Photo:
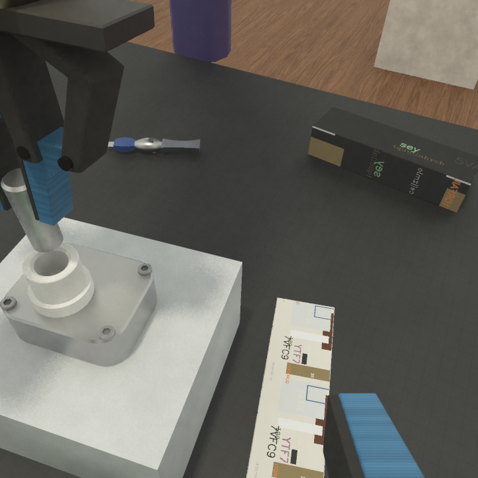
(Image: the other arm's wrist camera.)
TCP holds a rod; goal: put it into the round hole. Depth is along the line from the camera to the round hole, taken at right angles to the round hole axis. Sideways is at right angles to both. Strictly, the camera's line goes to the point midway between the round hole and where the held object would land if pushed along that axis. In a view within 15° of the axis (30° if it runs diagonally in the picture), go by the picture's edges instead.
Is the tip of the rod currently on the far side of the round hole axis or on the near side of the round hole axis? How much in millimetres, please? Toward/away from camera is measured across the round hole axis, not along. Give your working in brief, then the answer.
Tip at (48, 242), round hole at (50, 261)
Gap along the axis ≈ 3.6 mm
Pushed straight in, it lands at (51, 248)
Its miss has a component of 12.0 px to the far side
Scale that way ≈ 1.7 px/mm
Offset = 12.0 / 1.7 = 7.1 mm
=> far side, 7.1 mm

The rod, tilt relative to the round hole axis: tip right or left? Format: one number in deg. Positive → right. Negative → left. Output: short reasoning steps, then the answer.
Tip at (48, 242)
30 mm back along its center line: (23, 189)
If it were straight, that would be at (25, 185)
The difference has a component of 3.0 px left
At about 3.0 px/mm, that's 3.0 / 3.0 = 1.0 mm
Its back end leans asin(1.0 / 30) = 2° that way, so its tip points right
=> 2

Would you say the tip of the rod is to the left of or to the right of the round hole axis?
right

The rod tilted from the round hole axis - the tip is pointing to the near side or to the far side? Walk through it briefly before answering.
If it were straight, the rod would be seen about 47° from end-on
It's seen about 44° from end-on
Its back end leans 47 - 44 = 3° to the near side, so its tip points to the far side
=> far side
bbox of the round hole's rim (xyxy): [32, 249, 68, 274]
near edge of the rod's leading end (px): (52, 250)
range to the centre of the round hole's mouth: 19.9 cm
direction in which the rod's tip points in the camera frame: [-0.03, 0.64, 0.77]
